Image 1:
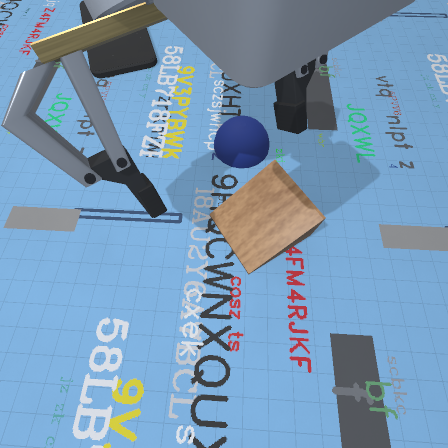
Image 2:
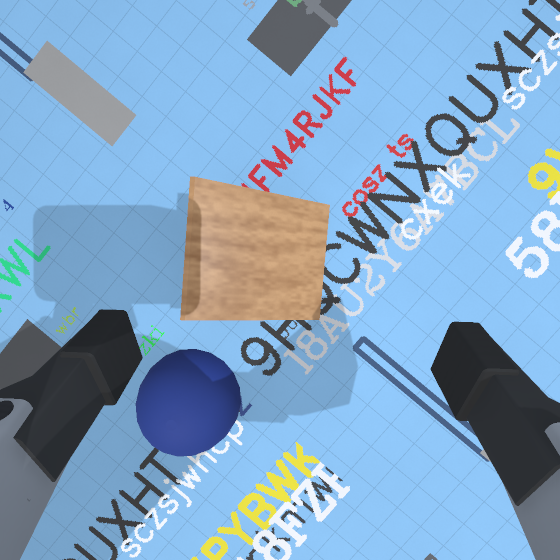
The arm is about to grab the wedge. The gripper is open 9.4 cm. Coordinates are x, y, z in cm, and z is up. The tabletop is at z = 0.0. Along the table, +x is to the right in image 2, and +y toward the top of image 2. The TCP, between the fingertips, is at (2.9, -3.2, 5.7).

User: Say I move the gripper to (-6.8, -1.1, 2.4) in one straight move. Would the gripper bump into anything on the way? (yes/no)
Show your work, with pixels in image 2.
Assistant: Path of the gripper's tip: (285, 341) to (62, 270)
Height above the table: 5.7 cm to 2.4 cm
After 8.2 cm, a finger hits the wedge at (217, 305).
Answer: yes

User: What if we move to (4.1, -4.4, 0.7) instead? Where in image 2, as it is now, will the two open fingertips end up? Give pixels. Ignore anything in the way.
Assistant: (215, 335) and (408, 342)
